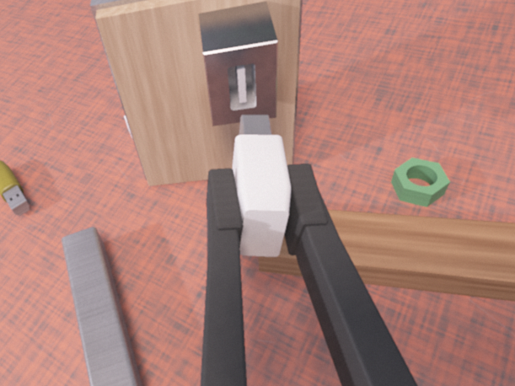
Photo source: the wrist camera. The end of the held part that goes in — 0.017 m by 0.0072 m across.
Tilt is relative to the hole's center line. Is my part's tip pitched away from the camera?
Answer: Yes.
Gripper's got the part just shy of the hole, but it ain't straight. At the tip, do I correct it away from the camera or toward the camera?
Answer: Toward
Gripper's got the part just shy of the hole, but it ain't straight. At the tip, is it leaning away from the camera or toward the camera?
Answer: Away
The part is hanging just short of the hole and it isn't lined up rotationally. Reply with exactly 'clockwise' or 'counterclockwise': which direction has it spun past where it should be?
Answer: clockwise
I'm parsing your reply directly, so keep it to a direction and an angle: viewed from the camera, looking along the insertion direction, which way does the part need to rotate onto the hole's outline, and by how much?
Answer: counterclockwise 8°
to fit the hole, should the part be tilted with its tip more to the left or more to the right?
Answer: left
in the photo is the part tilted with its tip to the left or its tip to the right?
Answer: right
